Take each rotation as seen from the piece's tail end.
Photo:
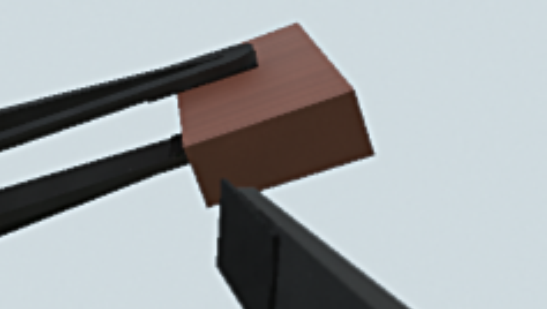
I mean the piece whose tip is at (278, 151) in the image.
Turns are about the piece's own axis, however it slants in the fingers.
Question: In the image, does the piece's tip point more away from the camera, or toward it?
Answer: Toward
